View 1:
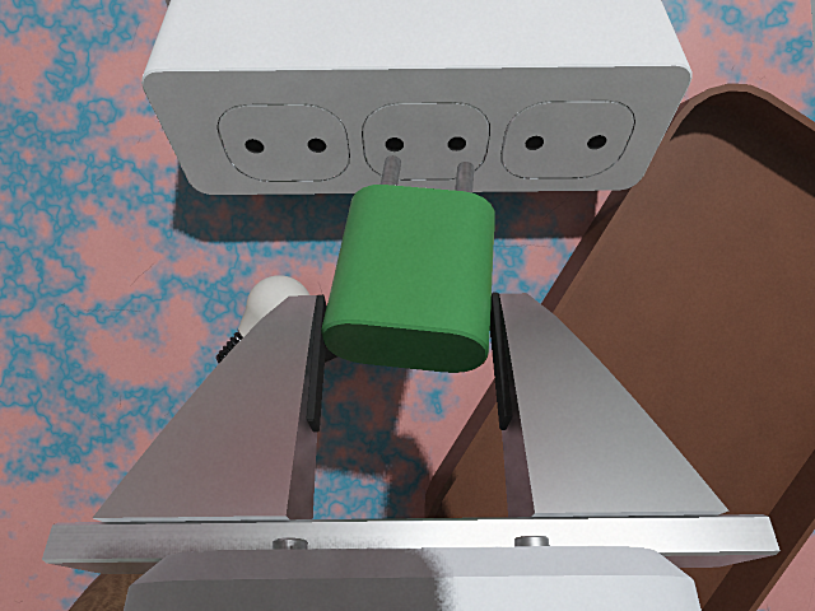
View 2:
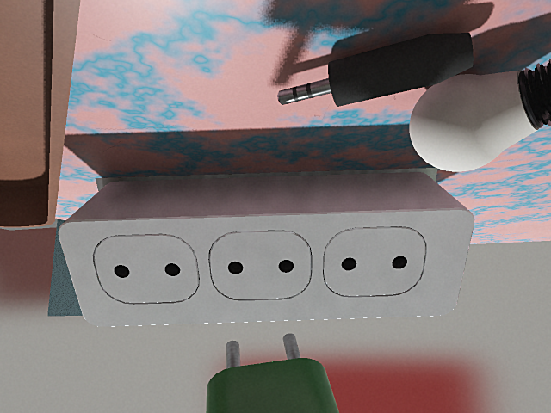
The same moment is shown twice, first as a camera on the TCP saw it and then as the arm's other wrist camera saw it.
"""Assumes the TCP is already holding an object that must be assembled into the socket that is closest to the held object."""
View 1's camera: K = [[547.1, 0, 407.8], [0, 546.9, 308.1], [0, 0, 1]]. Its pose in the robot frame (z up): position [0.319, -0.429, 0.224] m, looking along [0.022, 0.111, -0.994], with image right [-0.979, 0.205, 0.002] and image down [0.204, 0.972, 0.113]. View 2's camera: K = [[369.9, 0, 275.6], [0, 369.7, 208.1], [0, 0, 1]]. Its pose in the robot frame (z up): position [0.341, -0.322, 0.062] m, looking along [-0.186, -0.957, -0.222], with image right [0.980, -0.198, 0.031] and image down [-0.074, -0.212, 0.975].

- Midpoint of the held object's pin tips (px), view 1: (429, 163)
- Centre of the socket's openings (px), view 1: (425, 144)
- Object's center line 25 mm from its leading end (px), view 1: (419, 238)
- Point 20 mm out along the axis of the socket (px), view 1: (427, 193)
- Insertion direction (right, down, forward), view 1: [-0.01, -0.86, 0.51]
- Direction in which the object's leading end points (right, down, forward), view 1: [0.12, -0.85, 0.52]
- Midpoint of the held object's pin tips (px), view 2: (261, 340)
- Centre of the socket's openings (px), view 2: (260, 267)
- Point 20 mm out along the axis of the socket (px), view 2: (259, 301)
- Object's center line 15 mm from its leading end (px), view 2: (266, 377)
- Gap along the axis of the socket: 23 mm
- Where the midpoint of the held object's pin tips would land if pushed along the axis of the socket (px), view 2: (262, 297)
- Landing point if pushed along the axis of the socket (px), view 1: (427, 105)
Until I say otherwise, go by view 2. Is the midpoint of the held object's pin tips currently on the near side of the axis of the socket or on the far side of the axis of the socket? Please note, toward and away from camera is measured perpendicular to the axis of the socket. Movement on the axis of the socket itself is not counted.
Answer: Far side
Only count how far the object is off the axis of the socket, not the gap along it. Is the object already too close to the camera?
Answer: No
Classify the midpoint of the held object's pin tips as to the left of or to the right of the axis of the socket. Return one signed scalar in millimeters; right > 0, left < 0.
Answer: 1
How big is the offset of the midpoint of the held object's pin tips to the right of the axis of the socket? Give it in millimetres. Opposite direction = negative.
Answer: 1
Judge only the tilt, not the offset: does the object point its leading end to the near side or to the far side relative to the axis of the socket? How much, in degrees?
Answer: 0°
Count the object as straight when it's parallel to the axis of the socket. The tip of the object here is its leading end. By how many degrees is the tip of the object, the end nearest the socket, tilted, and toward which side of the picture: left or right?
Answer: 7° to the left
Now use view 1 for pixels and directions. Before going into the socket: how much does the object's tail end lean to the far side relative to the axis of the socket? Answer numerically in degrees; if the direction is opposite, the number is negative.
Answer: -1
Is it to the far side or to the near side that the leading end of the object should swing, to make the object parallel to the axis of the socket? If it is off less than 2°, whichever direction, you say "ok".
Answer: ok
